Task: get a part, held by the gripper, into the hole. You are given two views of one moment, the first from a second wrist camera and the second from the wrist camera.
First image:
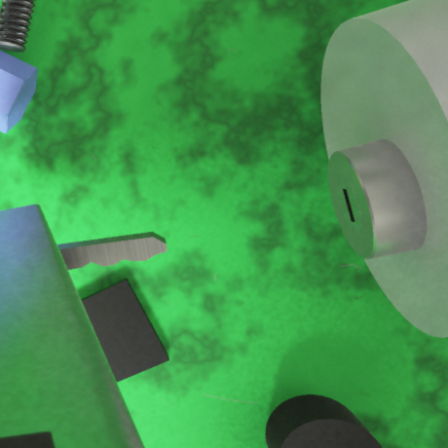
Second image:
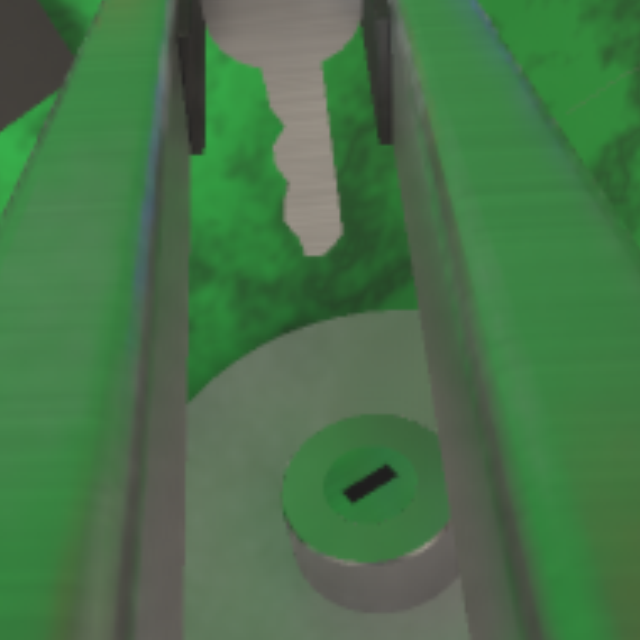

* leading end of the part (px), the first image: [166, 244]
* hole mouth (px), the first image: [349, 205]
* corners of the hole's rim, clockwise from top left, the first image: [342, 189], [346, 189], [355, 222], [351, 221]
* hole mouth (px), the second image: [370, 483]
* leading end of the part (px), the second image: [314, 249]
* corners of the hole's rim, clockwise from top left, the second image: [341, 491], [387, 463], [398, 476], [352, 504]
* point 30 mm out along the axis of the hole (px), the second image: [334, 333]
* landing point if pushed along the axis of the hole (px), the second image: [368, 475]
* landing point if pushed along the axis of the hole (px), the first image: [346, 202]
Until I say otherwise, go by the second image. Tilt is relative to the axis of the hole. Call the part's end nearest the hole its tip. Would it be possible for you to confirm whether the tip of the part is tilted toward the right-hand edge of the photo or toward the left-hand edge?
It is tilted toward the left-hand edge.
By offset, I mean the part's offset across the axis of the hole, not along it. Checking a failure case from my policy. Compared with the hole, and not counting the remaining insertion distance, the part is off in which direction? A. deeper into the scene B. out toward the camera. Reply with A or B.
A
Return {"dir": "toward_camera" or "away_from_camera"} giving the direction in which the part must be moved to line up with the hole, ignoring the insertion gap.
{"dir": "toward_camera"}
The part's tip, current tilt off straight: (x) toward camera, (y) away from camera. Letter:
x
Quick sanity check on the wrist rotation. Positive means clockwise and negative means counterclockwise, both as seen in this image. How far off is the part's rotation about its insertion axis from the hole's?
29°
